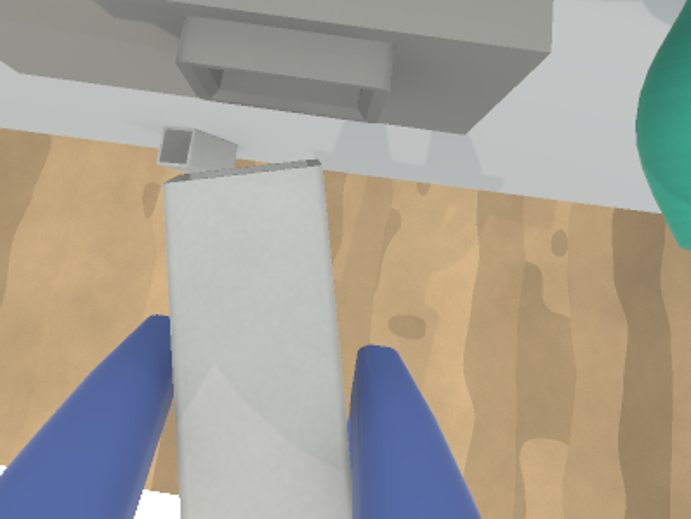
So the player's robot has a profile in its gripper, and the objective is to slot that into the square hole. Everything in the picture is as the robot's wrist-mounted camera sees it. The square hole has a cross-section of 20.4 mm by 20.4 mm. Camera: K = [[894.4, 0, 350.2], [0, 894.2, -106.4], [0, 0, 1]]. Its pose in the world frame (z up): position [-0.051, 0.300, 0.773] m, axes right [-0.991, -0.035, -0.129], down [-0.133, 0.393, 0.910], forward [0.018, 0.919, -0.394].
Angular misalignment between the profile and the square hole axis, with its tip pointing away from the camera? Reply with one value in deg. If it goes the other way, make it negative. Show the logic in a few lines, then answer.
If it were straight, the profile would be seen about 85° from end-on
It's seen about 93° from end-on
Its back end leans 93 - 85 = 8° away from the camera, so its tip points toward the camera
Final answer: -8
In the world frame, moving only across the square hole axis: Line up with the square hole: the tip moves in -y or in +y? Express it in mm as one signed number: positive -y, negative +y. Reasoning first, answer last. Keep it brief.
Move right ≈ 3.5 mm, along [-1.00, 0.08, 0.00]
Move away from the camera ≈ -4.0 mm, along [0.08, 1.00, 0.00]
y: 3.5 × 0.08 + -4.0 × 1.0 = -3.7 mm
Final answer: 3.7
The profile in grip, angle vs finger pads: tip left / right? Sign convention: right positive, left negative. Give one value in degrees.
-14
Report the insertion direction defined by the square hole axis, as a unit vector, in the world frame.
[0.00, 0.00, -1.00]
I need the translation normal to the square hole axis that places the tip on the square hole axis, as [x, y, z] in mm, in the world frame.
[-3.8, -3.7, 0.0]
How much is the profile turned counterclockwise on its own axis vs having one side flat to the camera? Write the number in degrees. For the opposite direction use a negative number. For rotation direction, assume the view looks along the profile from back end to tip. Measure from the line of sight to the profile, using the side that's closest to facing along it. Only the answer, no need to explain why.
3
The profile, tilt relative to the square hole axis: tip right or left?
Left
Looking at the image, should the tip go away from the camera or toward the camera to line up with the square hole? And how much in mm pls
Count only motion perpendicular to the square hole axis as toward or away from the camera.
Toward, 4.0 mm
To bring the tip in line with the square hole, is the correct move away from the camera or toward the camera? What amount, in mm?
Toward, 4.0 mm
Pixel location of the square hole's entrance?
[285, 95]
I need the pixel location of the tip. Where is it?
[246, 170]
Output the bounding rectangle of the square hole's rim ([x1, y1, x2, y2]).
[201, 68, 363, 117]
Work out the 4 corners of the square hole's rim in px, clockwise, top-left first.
[201, 68], [363, 91], [356, 117], [218, 98]
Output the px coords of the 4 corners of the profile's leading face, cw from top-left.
[160, 183], [179, 174], [317, 158], [322, 165]
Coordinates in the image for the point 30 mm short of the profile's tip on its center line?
[264, 416]
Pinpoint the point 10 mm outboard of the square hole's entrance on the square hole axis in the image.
[272, 171]
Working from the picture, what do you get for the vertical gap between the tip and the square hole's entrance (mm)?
9.9 mm
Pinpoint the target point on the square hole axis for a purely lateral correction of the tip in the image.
[273, 171]
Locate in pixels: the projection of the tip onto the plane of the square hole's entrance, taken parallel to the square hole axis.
[258, 96]
